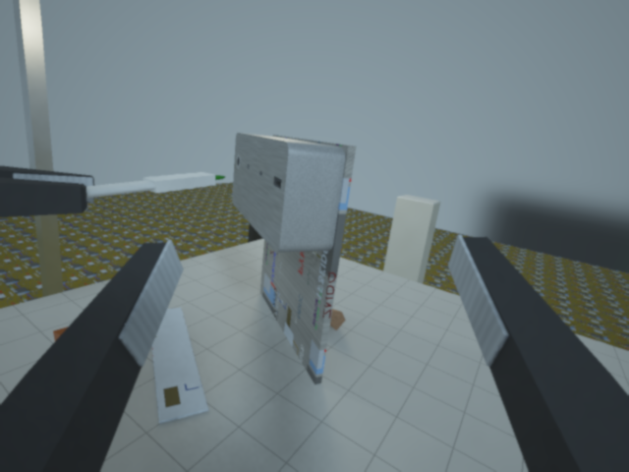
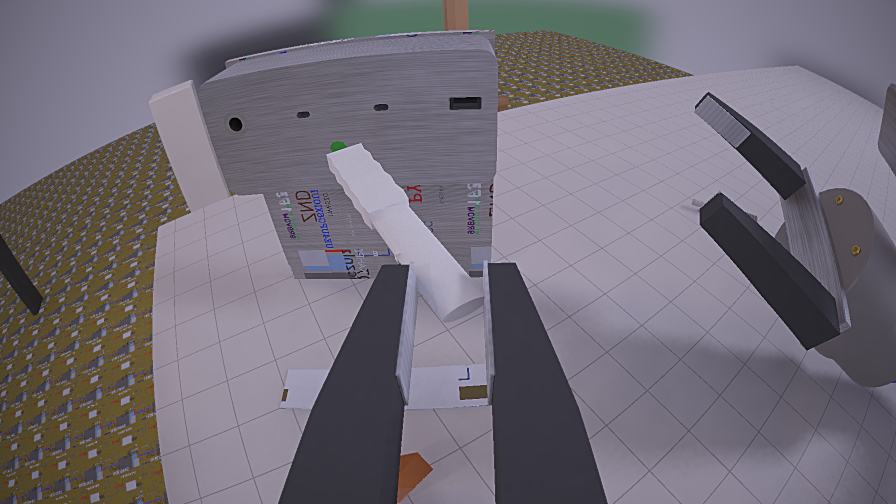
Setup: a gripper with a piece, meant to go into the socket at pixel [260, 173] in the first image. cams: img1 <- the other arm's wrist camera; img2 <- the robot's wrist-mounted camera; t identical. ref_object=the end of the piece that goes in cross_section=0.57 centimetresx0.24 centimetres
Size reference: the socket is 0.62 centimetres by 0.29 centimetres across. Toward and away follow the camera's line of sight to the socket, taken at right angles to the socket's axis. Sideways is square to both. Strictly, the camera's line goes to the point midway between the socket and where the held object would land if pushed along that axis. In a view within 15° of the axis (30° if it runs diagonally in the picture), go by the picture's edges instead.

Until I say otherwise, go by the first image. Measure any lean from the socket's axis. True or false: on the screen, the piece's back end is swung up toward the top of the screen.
False
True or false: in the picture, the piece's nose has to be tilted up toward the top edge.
False
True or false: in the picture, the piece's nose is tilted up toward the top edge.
True
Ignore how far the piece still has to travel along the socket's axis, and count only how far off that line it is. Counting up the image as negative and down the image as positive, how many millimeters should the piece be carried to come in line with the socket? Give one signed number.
-3.5 mm
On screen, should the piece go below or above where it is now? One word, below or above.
above
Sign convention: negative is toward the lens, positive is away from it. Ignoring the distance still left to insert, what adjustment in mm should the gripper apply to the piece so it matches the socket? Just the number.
-15.6
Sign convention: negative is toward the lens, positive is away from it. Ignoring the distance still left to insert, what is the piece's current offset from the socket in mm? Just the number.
15.6
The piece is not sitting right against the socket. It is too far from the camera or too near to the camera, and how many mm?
Too far from the camera, by 15.6 mm.
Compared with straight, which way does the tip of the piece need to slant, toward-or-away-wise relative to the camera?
Toward the camera
